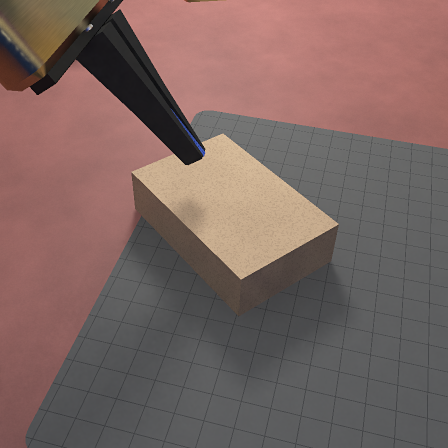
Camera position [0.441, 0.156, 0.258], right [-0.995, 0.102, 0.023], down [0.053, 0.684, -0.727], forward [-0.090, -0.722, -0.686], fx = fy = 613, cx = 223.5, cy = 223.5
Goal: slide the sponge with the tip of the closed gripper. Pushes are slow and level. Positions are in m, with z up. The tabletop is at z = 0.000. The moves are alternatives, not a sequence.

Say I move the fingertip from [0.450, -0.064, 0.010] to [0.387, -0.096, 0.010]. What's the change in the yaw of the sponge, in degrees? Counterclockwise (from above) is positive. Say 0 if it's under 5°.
34

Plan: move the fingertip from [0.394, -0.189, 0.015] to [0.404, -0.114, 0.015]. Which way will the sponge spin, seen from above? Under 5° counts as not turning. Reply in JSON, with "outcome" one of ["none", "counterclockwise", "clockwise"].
{"outcome": "counterclockwise"}

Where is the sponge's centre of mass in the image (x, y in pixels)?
[230, 216]

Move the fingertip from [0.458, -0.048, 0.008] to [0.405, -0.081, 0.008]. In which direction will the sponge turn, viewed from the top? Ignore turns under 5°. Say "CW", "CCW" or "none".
CCW

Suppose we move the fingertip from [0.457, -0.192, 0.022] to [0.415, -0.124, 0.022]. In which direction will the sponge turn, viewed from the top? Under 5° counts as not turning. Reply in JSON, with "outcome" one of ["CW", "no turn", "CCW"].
{"outcome": "no turn"}

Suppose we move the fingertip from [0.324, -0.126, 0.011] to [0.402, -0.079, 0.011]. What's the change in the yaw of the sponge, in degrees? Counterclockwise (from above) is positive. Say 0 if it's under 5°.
-40

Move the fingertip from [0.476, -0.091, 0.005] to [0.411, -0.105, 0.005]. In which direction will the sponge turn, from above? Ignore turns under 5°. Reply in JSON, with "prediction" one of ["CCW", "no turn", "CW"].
{"prediction": "no turn"}

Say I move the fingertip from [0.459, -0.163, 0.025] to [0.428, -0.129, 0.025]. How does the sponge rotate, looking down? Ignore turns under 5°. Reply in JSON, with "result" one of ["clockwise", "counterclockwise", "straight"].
{"result": "straight"}

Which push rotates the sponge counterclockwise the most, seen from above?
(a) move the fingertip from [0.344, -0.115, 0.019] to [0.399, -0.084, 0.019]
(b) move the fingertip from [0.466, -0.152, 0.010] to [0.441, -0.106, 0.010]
(b)
